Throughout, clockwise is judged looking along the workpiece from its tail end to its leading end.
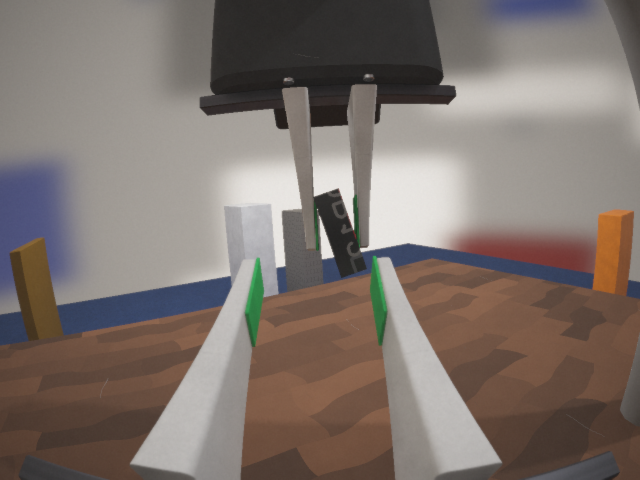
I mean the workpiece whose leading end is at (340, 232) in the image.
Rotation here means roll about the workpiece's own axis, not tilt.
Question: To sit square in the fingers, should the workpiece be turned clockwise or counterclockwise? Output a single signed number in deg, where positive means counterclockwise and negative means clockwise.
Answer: 16
